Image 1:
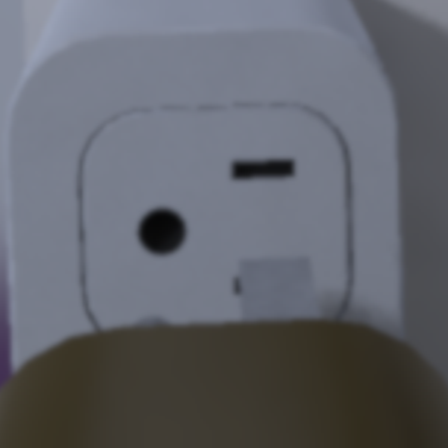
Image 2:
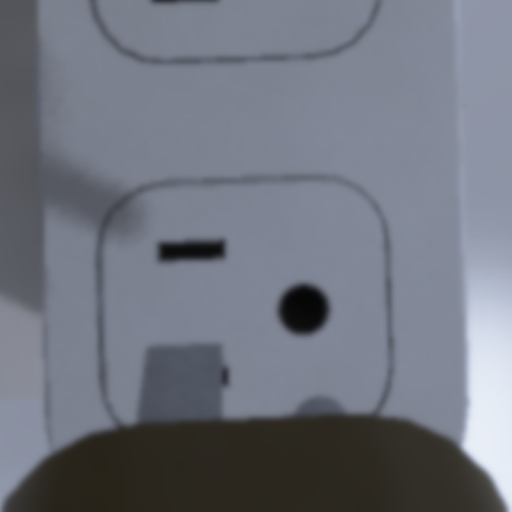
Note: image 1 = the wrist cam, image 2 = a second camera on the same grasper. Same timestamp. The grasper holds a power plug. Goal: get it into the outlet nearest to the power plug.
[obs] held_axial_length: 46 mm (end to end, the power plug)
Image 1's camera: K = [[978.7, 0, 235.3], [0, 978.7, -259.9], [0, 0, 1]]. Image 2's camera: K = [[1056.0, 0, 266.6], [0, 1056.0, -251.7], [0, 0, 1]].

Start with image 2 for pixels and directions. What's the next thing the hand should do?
It's lined up and straight, so slide it straight in.

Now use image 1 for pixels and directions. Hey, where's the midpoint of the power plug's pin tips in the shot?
(218, 336)

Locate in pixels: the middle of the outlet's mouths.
(216, 229)

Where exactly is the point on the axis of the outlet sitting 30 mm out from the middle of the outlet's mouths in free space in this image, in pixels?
(223, 439)

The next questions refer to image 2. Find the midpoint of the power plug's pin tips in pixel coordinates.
(248, 423)

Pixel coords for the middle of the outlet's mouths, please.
(244, 312)

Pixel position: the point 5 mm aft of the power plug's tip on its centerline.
(249, 465)

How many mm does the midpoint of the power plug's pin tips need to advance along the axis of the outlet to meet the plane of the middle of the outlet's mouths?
18 mm

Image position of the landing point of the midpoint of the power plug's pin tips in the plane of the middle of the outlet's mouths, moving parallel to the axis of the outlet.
(246, 310)

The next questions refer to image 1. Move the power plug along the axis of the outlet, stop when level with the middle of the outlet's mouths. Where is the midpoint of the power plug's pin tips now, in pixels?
(215, 230)
